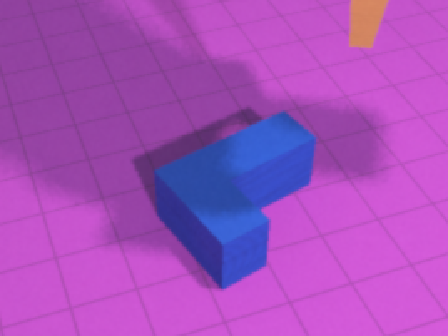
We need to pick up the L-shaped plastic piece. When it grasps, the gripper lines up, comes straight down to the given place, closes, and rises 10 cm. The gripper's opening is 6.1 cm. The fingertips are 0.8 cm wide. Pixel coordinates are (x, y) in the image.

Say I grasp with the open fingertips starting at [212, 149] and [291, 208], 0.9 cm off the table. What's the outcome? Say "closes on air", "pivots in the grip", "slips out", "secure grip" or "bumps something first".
secure grip
